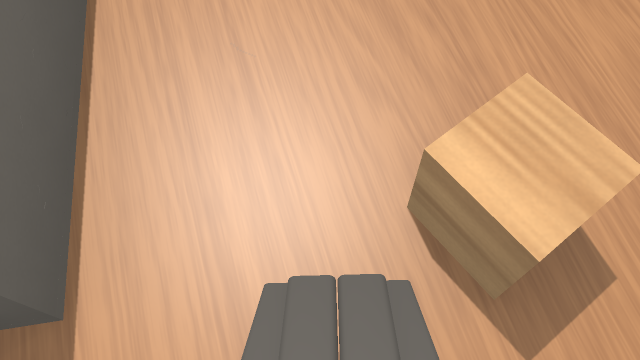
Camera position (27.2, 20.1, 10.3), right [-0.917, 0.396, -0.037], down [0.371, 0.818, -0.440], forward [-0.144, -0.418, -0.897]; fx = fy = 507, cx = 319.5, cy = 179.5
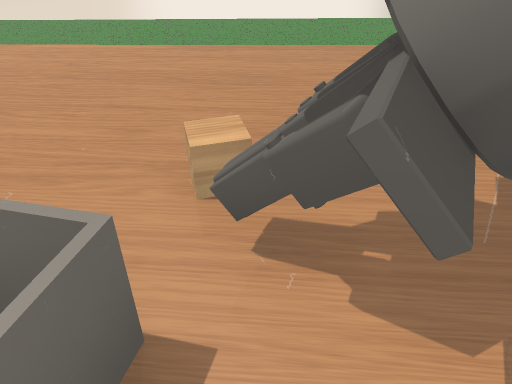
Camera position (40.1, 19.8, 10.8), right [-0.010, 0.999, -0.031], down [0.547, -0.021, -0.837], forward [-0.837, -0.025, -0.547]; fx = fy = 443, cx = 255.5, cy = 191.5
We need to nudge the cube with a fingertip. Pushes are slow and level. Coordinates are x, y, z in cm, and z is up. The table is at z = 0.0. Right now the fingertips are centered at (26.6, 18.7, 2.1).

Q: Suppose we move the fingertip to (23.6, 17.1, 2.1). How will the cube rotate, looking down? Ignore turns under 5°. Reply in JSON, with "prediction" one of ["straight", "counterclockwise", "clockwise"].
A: {"prediction": "clockwise"}
